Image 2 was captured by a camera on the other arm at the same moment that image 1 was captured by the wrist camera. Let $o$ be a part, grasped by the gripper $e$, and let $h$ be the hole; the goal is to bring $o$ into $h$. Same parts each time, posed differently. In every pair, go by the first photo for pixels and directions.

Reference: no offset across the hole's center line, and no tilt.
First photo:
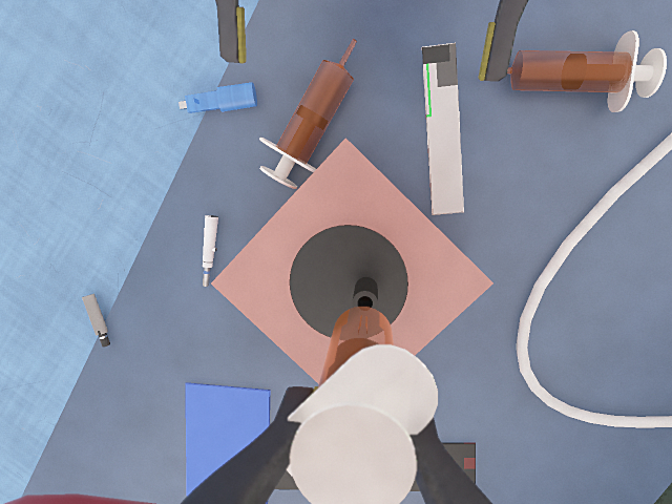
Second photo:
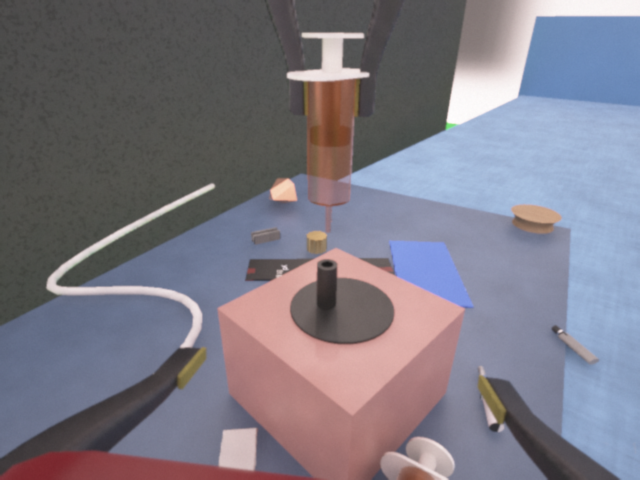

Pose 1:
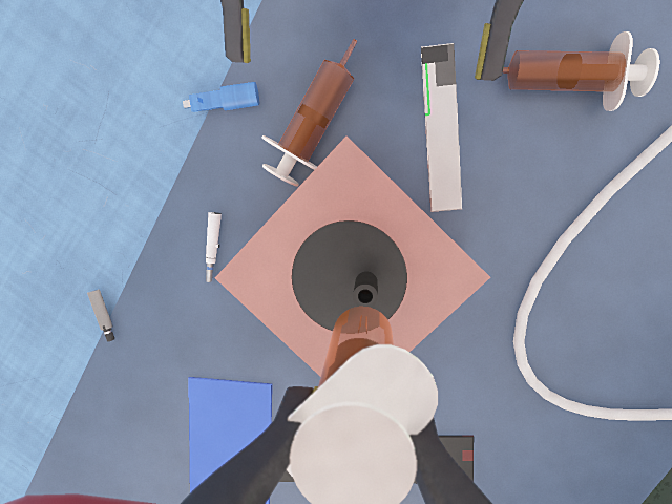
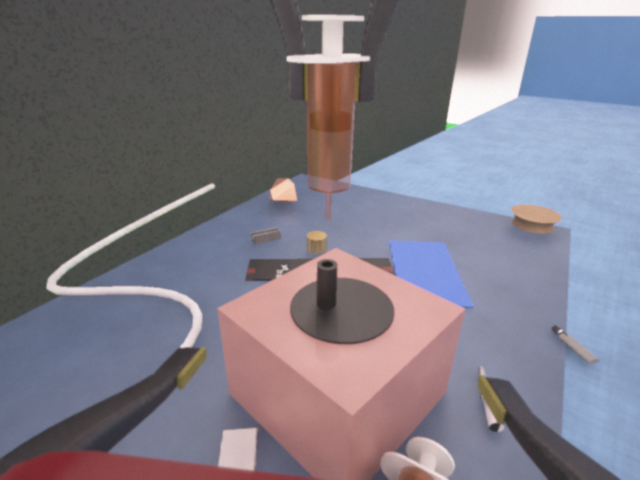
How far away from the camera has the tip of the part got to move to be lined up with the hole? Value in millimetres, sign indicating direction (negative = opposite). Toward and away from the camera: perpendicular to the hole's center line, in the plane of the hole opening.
-1.4

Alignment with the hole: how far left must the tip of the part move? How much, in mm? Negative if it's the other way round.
0.1

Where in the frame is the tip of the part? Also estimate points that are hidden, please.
[363, 317]

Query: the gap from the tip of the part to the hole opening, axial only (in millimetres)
26.5 mm
